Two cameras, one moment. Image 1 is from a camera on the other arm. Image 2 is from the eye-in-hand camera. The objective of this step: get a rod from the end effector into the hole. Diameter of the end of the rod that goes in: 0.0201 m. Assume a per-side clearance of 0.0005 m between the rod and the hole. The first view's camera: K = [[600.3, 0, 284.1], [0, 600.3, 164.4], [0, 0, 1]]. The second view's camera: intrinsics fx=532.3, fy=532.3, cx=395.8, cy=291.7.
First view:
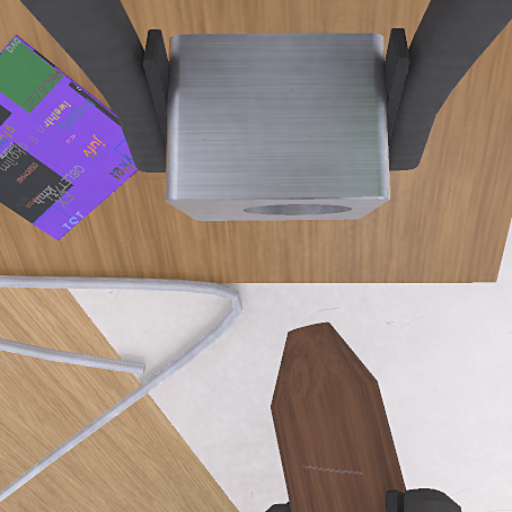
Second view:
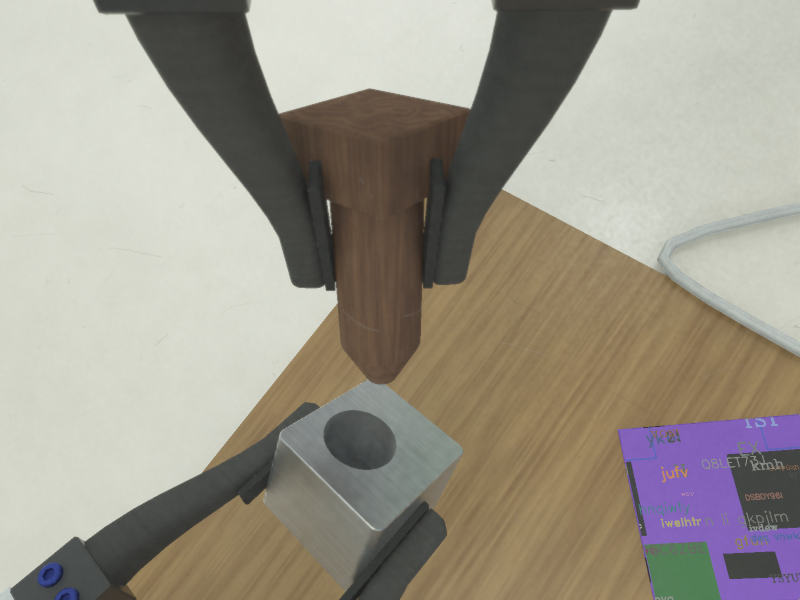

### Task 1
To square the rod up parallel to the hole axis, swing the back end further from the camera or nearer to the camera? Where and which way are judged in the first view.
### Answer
further
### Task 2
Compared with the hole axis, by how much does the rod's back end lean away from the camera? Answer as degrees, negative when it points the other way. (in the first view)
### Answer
-11.3
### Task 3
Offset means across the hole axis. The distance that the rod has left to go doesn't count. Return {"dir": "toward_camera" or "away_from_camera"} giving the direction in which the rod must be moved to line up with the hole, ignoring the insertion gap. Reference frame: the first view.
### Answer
{"dir": "toward_camera"}
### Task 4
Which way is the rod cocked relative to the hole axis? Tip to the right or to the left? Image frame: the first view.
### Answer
left
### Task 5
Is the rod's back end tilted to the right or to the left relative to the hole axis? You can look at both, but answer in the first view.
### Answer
right
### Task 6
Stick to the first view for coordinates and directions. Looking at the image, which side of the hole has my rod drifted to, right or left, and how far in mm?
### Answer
Right, 2 mm
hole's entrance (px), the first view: (297, 210)
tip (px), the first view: (308, 327)
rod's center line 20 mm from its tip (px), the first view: (334, 440)
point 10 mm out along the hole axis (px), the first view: (298, 262)
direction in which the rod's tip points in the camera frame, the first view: [-0.22, -0.91, 0.36]
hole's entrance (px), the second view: (360, 438)
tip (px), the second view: (381, 373)
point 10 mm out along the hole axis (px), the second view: (369, 413)
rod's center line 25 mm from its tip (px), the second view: (379, 295)
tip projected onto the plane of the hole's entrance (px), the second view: (360, 430)
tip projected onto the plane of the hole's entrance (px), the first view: (306, 211)
